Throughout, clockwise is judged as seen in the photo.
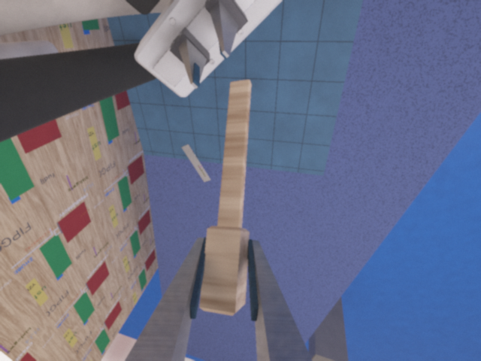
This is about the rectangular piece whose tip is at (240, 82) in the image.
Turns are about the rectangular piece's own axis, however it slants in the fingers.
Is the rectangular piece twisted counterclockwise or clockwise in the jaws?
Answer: counterclockwise
